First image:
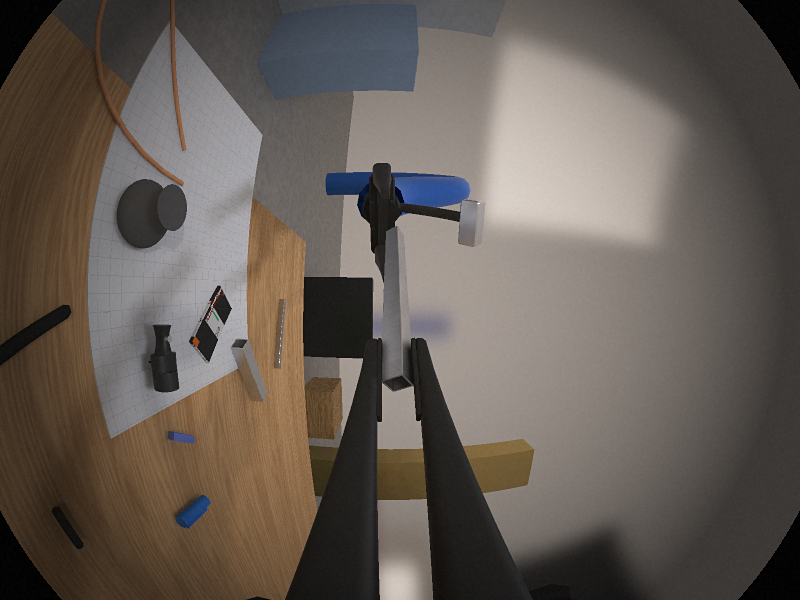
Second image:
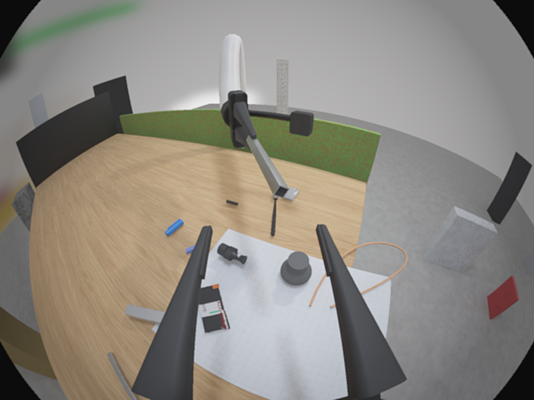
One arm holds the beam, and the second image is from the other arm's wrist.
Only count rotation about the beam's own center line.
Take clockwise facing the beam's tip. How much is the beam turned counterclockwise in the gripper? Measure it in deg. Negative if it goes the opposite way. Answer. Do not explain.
-30
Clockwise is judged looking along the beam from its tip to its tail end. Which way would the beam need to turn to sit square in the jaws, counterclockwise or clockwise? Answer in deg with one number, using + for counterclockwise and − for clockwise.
30
